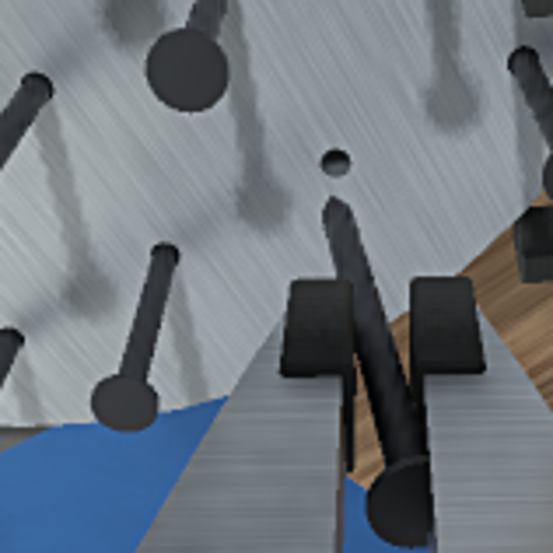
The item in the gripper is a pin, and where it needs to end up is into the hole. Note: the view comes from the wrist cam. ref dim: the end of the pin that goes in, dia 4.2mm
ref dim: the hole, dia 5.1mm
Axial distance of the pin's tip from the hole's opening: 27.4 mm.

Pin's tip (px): [331, 196]
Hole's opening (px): [335, 163]
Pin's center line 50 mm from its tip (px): [389, 397]
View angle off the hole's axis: 23.1 degrees
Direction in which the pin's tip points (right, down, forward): [-0.15, -0.53, 0.84]
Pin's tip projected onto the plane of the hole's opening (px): [330, 124]

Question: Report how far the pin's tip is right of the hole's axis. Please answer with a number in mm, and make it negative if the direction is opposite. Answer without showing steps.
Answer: -0.7

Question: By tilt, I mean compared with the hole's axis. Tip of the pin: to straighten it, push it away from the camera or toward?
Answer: Toward

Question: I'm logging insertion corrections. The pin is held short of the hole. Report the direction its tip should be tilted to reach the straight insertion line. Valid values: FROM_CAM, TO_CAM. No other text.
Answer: TO_CAM

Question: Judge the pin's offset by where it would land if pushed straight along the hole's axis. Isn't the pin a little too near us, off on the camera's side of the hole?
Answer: Yes

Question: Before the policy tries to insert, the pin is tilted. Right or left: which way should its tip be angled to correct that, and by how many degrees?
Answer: Right, 6.2 degrees
